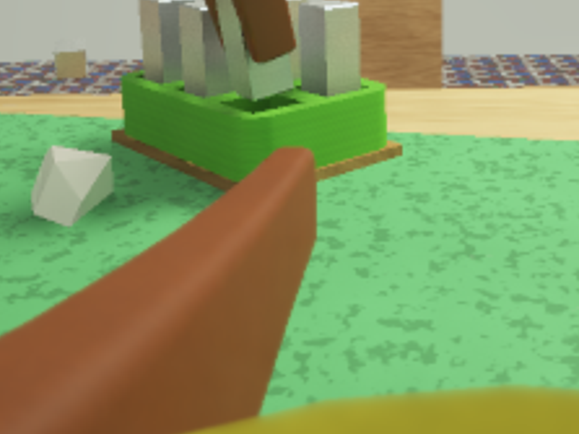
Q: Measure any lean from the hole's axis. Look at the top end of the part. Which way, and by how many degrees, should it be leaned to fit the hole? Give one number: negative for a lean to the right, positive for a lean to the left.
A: -7°
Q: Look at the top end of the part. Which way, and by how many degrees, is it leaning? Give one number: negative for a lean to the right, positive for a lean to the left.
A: +7°
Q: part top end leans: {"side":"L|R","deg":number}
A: {"side":"L","deg":7}
